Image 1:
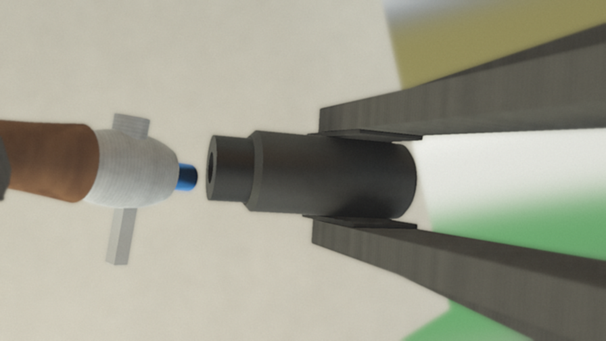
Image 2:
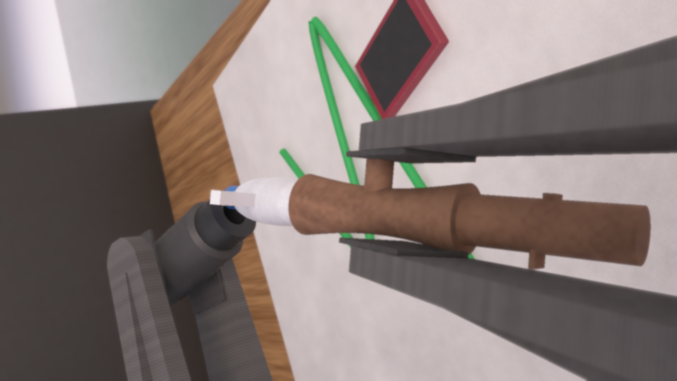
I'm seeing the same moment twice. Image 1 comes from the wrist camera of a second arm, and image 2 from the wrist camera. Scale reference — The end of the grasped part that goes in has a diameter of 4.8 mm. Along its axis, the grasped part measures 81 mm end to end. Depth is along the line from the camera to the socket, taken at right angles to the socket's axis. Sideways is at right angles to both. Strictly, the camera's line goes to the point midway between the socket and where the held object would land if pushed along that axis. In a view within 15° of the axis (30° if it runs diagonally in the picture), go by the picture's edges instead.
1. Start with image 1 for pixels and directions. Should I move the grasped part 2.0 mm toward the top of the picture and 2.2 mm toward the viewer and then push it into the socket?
Not yet. Tilt the grasped part's tail end 3° toward the bottom of the picture and 34° away from the viewer, pivoting on its tip. Then make that move, and guide it straight in.
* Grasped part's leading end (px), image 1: [189, 177]
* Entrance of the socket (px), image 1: [210, 167]
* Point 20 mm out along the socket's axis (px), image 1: [86, 158]
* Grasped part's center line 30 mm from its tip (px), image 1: [17, 155]
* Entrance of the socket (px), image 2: [234, 213]
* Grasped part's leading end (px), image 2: [231, 197]
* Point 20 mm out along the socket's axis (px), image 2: [289, 163]
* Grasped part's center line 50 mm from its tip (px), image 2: [441, 216]
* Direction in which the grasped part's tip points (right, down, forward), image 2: [-0.79, -0.06, 0.61]
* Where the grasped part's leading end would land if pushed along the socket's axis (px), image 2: [223, 204]
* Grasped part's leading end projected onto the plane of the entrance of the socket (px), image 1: [207, 179]
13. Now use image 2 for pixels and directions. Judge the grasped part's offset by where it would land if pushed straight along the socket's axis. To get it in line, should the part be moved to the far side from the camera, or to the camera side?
To the far side from the camera, 0.7 mm.
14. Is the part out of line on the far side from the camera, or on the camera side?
On the camera side, 0.7 mm.
